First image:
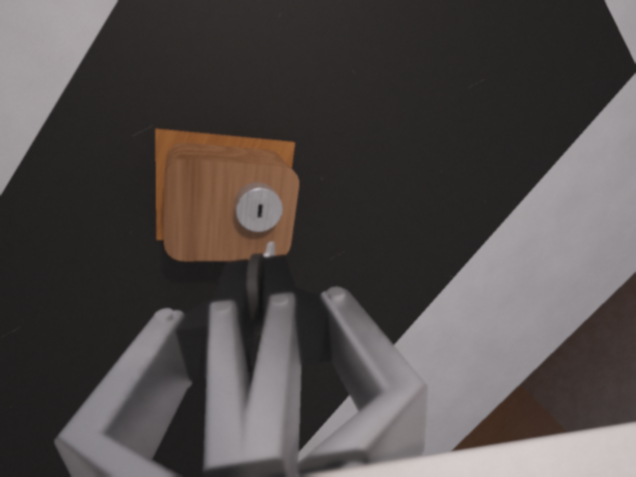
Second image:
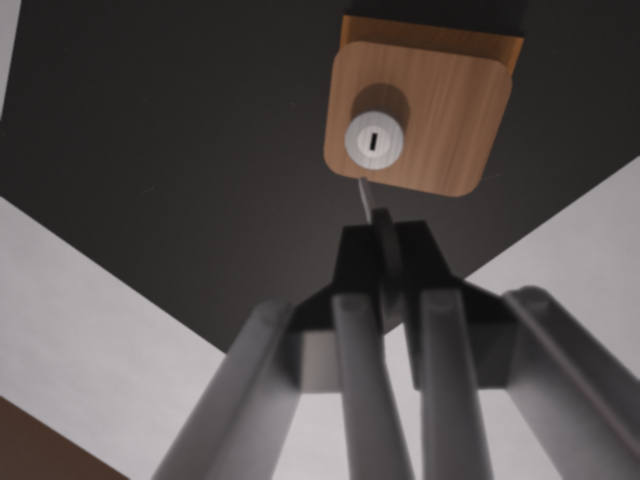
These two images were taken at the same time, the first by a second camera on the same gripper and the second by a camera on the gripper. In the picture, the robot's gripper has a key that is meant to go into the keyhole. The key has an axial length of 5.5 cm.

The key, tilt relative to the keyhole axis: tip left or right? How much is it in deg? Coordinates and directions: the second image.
Left, 17°

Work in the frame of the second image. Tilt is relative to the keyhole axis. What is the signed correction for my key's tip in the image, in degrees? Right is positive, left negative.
17°

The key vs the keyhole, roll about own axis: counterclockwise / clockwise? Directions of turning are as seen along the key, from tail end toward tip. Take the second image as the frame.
Counterclockwise

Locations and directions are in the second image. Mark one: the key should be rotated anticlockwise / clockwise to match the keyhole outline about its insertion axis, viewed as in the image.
clockwise

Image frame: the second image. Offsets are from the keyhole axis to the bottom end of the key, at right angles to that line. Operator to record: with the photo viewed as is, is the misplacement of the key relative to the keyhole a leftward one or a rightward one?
Rightward

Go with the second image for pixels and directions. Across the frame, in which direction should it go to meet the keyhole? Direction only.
left
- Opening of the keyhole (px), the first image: (259, 210)
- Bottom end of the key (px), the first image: (272, 244)
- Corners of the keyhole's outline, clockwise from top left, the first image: (258, 204), (262, 204), (261, 217), (257, 217)
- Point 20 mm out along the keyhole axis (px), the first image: (267, 225)
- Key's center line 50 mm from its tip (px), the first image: (256, 305)
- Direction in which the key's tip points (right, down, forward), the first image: [-0.01, -0.37, 0.93]
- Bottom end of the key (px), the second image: (362, 182)
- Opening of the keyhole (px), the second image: (373, 141)
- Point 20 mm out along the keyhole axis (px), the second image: (366, 158)
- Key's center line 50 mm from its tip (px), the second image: (392, 284)
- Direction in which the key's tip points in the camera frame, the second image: [-0.04, -0.58, 0.82]
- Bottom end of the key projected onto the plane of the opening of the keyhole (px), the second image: (378, 143)
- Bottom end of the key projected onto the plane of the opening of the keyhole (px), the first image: (256, 210)

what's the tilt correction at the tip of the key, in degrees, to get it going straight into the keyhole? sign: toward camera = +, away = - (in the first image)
+10°

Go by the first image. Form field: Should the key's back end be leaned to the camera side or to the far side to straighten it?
The back end should be leaned 10° to the far side.
